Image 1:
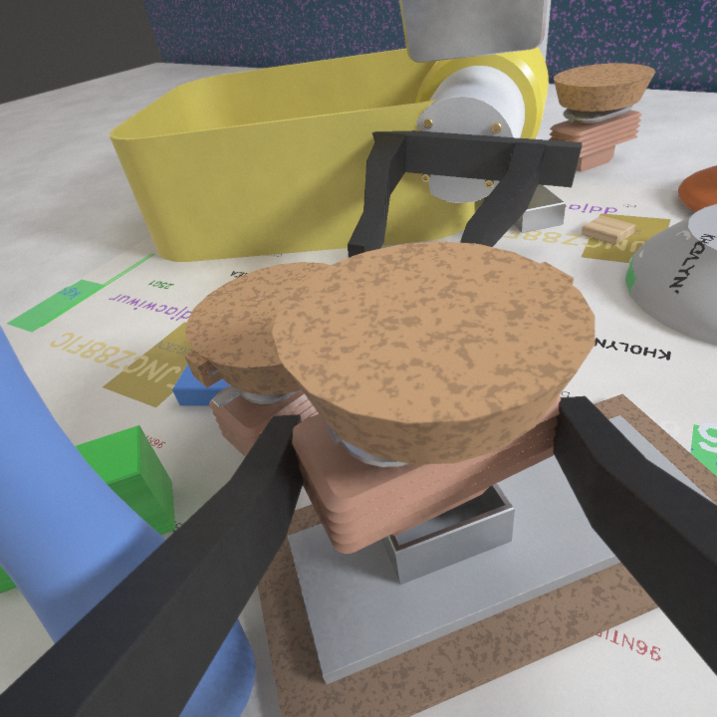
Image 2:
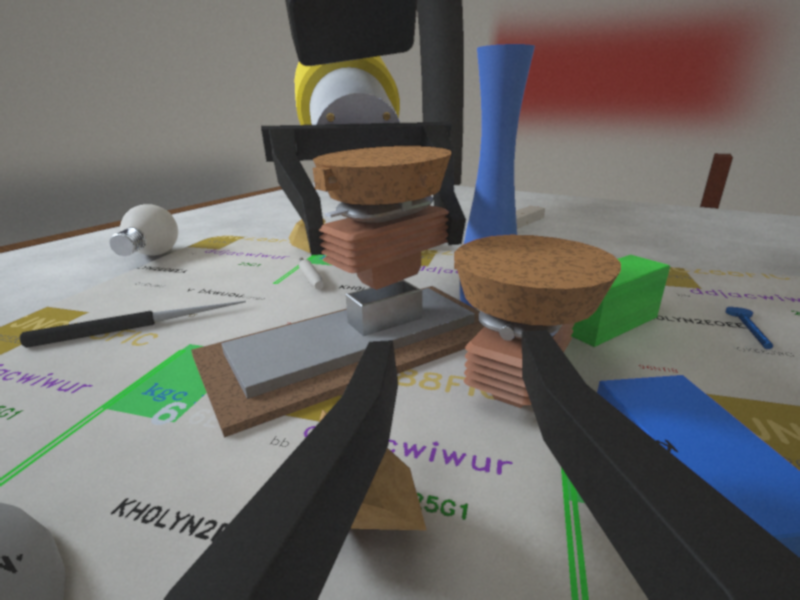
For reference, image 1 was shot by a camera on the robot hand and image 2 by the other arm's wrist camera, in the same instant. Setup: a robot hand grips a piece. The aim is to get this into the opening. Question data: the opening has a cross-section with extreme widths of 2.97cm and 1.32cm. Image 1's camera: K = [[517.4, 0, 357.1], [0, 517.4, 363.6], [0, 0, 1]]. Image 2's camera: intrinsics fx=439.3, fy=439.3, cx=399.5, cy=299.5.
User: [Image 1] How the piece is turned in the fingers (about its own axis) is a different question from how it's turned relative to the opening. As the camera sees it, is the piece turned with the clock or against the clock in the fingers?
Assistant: against
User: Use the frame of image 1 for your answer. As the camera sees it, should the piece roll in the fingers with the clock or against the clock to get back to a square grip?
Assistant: with the clock
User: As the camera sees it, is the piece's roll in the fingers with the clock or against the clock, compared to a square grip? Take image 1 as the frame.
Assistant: against the clock
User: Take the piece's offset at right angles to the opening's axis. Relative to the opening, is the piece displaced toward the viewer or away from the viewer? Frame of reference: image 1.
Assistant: Toward the viewer
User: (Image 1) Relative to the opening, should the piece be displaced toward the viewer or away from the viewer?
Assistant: Away from the viewer
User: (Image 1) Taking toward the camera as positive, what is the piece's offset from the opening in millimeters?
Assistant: 1.9 mm
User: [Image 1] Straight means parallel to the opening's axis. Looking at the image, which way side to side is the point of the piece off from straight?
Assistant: Left
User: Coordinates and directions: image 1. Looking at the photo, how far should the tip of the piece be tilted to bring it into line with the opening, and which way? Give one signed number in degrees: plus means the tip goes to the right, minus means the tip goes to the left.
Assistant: 2°
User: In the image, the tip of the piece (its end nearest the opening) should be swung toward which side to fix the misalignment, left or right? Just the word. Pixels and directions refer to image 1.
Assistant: right
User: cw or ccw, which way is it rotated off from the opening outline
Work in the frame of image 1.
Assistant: ccw
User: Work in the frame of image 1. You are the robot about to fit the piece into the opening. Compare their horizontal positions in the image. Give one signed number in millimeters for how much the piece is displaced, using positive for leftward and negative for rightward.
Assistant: +3.4 mm
